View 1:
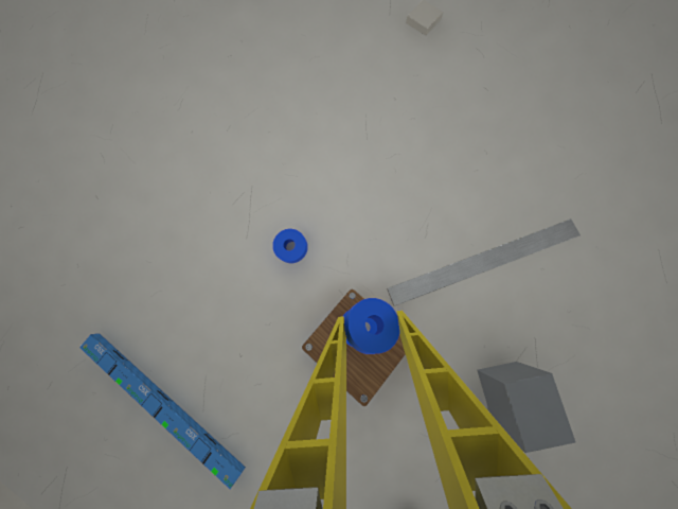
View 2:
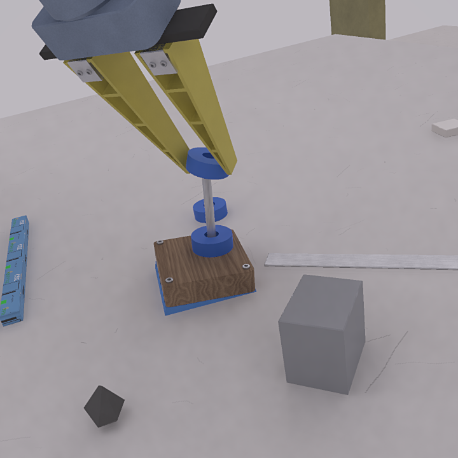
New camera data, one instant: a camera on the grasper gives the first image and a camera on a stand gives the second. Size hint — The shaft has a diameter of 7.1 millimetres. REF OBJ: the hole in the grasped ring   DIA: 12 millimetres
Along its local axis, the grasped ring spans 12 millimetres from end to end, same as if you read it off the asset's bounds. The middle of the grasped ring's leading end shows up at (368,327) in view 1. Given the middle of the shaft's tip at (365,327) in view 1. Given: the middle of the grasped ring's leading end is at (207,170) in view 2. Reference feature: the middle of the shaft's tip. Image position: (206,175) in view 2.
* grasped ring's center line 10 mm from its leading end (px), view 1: (373,325)
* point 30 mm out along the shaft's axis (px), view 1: (370,327)
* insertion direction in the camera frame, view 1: [0.00, 0.26, 0.97]
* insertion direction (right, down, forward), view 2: [0.07, 0.89, 0.45]
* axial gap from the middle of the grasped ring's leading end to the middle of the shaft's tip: 4 mm
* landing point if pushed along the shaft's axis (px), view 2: (208,175)
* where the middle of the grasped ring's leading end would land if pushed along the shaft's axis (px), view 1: (367,327)
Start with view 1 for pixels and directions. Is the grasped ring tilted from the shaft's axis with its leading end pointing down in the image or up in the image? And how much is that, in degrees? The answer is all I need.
down, 7 degrees
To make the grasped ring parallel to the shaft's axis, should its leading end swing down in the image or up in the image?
up
